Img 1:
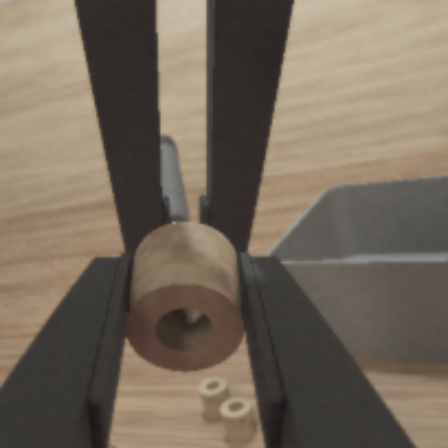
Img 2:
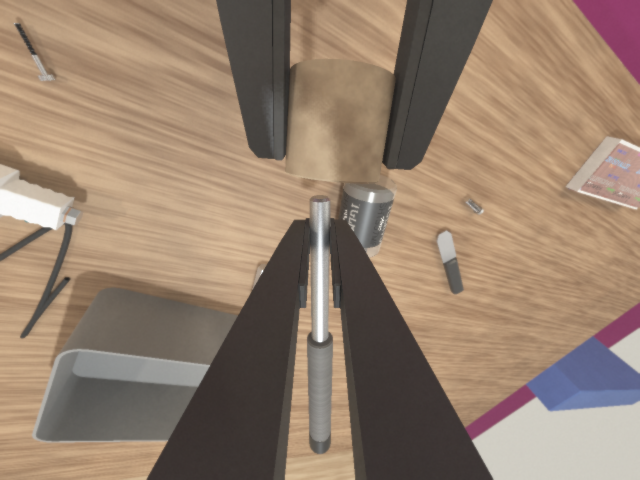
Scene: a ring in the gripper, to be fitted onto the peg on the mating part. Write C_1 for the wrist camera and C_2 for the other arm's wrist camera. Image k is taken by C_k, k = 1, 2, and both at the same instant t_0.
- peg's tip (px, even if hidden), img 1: (191, 357)
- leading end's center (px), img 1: (185, 264)
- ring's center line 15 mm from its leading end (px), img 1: (184, 323)
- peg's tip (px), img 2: (320, 196)
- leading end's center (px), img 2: (331, 176)
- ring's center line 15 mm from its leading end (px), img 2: (341, 87)
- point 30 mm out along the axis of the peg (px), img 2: (320, 88)
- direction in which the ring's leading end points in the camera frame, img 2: [-0.09, 0.94, 0.33]
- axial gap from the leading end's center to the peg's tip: 12 mm
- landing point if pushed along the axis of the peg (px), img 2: (330, 233)
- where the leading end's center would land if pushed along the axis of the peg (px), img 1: (180, 232)
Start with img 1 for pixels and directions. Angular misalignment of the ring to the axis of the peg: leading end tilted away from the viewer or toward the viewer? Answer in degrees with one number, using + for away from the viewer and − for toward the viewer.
-3.5
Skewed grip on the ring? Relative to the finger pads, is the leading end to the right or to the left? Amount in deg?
right, 1.0°
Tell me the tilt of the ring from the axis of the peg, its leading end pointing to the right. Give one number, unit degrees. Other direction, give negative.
5.9
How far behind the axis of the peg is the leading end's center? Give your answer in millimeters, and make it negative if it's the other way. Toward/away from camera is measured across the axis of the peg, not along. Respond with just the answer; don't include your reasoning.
-31
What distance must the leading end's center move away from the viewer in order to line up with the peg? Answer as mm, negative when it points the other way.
31
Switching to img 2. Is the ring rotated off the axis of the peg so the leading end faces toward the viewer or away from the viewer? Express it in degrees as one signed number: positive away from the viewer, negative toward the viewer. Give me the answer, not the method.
-4.3
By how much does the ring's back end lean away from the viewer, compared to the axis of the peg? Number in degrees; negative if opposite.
4.3
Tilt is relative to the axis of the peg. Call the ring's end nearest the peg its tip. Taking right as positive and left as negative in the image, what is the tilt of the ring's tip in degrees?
-5.3°
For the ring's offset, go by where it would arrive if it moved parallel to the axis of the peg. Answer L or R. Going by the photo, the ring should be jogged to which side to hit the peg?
L
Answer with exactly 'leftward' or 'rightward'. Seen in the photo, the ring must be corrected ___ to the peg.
leftward
